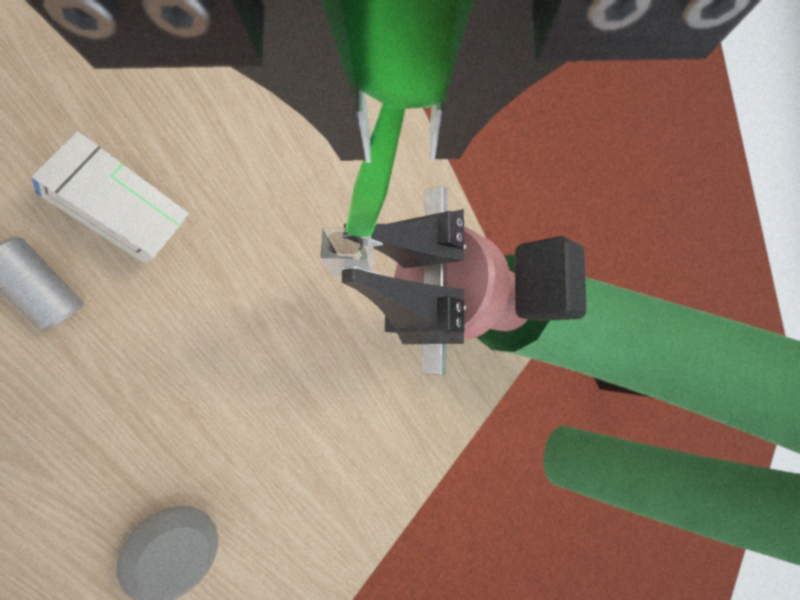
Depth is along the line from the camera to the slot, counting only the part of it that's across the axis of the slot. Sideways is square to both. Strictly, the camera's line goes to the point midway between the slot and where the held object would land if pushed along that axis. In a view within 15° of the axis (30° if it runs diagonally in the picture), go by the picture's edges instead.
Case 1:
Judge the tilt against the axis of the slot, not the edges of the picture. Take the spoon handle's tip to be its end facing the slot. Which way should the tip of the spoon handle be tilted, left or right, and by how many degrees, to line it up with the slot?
Right, 9 degrees
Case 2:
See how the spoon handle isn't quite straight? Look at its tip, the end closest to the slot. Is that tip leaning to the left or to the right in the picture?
Left
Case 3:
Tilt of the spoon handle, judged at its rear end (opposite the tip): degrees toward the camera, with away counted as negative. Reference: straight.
5°
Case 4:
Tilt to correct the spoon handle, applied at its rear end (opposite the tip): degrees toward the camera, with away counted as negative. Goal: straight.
-5°
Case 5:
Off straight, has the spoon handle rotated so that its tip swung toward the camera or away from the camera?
Away from the camera
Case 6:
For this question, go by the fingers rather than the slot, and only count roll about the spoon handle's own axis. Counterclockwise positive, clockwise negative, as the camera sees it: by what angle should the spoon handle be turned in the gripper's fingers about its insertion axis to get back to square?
8°
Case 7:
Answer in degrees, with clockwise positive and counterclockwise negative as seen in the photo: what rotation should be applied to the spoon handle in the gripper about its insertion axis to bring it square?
-8°
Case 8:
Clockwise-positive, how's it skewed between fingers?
+8°
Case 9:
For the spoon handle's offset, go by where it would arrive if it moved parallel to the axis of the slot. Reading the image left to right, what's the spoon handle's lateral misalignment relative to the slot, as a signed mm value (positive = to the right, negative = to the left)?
+6.4 mm
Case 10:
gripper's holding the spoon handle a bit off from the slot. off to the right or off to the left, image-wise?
to the right
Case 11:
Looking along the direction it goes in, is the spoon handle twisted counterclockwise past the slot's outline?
No.
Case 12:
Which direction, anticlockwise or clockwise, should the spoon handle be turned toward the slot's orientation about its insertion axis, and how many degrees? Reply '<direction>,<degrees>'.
anticlockwise,5
